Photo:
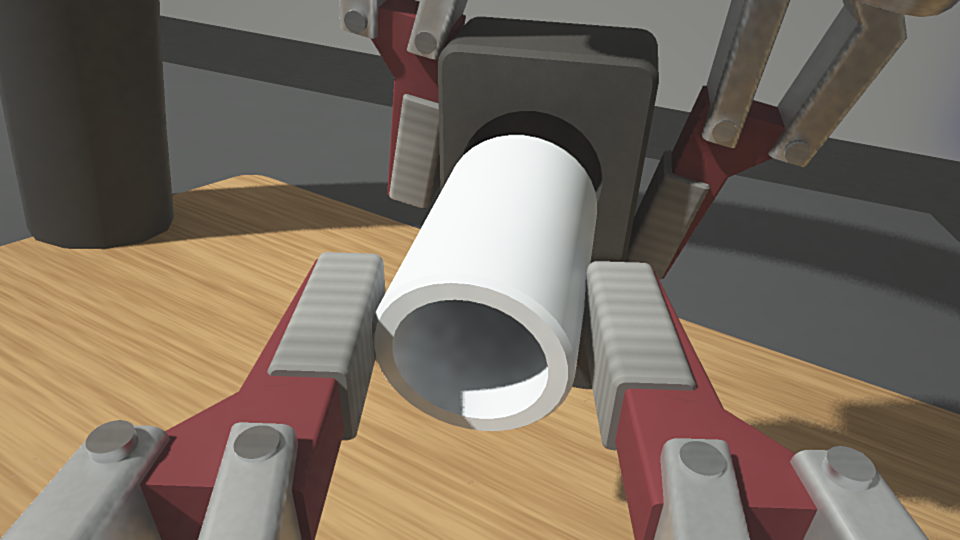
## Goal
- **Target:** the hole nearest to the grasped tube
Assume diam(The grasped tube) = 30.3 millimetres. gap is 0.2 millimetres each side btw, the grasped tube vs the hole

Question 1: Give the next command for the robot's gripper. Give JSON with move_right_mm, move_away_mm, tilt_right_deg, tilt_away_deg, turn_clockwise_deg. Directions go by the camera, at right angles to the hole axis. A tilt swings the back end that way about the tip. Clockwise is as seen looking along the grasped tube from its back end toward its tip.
{"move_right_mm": 0.1, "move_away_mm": 0.0, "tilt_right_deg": 0, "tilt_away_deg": 0, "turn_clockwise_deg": 0}
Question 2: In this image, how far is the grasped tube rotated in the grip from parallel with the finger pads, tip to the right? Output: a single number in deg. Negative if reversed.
10.8
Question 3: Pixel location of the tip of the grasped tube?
(520, 206)
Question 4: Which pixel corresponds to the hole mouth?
(529, 179)
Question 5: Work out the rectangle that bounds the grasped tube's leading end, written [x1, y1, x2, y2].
[447, 135, 597, 268]
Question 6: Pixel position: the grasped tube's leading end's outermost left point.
(448, 183)
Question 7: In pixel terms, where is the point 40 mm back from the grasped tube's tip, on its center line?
(477, 337)
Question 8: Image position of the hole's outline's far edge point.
(511, 235)
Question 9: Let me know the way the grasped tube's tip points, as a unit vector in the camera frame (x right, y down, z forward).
[0.21, -0.57, 0.79]
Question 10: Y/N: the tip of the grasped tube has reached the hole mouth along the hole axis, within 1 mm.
No
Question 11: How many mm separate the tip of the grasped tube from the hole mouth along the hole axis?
11.9 mm
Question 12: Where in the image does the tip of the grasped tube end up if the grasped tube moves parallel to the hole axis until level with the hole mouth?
(529, 179)
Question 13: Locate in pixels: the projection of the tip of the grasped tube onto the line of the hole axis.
(521, 206)
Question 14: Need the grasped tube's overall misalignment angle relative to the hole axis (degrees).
0.1°
